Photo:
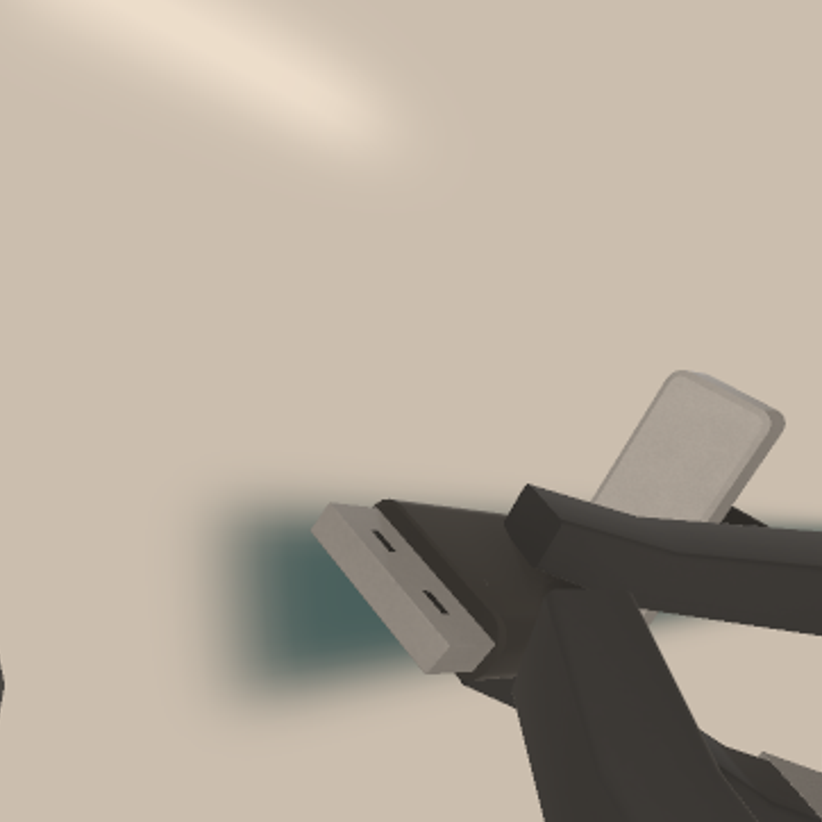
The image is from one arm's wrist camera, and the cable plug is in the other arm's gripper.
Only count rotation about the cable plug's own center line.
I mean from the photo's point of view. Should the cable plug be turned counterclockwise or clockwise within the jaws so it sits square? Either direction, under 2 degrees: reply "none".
Counterclockwise
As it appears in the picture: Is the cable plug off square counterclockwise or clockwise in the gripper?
Clockwise
